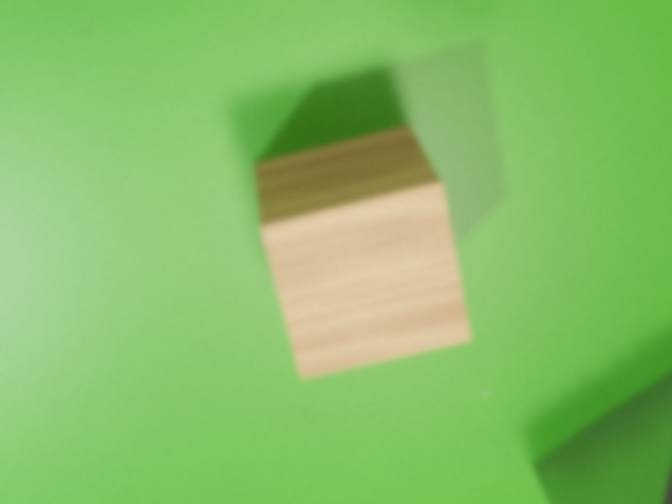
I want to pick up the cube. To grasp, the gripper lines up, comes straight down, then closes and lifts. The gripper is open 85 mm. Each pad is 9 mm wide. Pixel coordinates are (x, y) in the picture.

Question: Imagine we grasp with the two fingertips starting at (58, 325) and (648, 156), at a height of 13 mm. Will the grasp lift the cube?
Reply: Yes.
